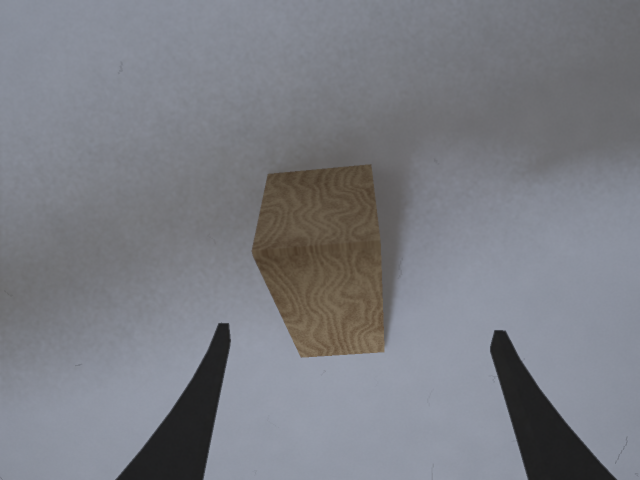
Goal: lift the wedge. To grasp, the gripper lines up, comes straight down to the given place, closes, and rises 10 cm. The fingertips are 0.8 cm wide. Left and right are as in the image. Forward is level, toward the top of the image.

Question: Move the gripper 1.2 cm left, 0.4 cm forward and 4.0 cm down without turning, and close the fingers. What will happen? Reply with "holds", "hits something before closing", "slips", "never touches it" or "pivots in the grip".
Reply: holds

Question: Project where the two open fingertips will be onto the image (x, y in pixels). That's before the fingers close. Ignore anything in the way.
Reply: [209, 232] and [424, 238]

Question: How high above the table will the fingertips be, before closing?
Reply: 2.3 cm
